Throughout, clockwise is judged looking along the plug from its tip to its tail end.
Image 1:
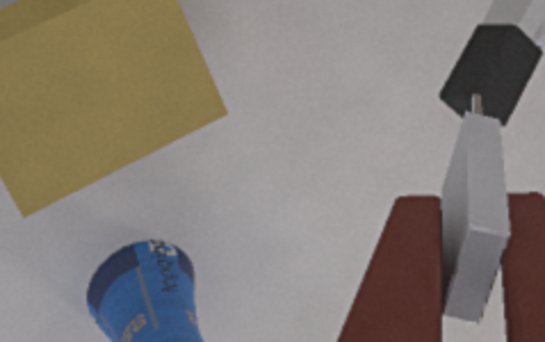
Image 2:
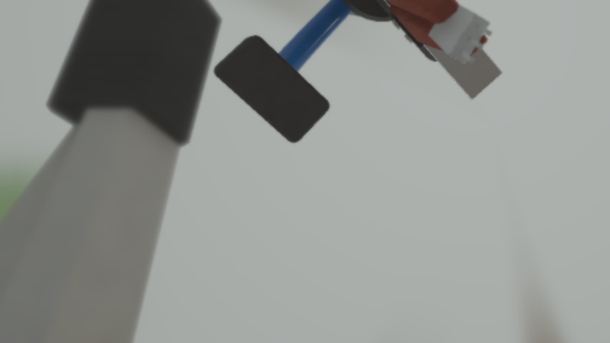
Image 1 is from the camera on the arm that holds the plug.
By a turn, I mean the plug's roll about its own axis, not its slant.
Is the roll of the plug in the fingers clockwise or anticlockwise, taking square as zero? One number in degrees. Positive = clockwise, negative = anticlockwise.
-17
